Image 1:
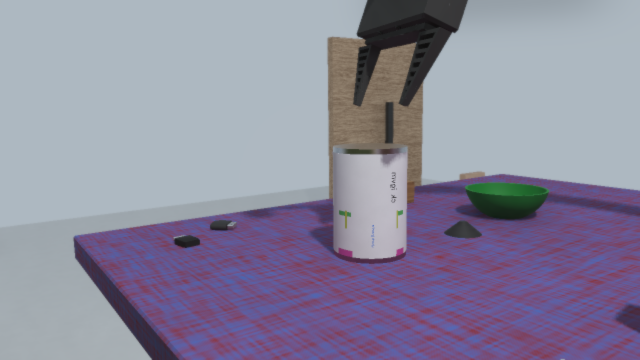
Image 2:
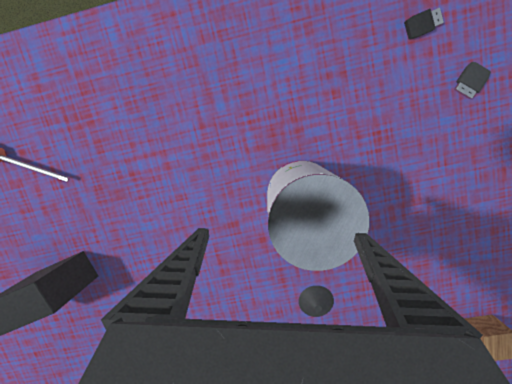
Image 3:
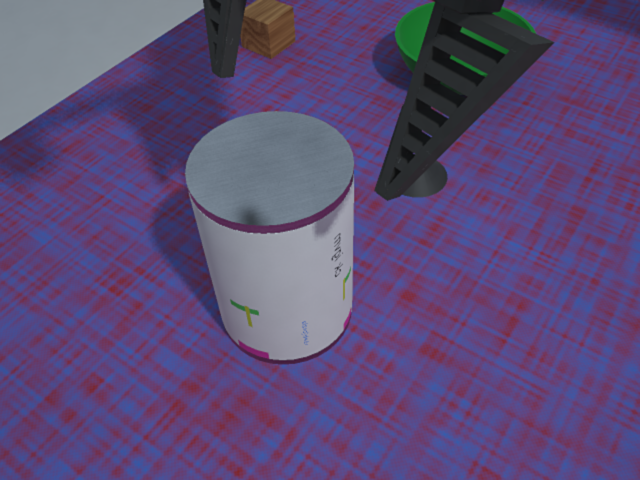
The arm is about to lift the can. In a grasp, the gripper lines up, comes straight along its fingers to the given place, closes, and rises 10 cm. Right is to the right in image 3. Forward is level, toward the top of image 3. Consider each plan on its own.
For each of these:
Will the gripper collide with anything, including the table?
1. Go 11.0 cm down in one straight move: Yes
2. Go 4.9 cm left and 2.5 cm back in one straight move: No
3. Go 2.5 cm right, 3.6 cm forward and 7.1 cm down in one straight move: Yes
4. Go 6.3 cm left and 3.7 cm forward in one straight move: No
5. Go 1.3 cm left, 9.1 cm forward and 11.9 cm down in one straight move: Yes
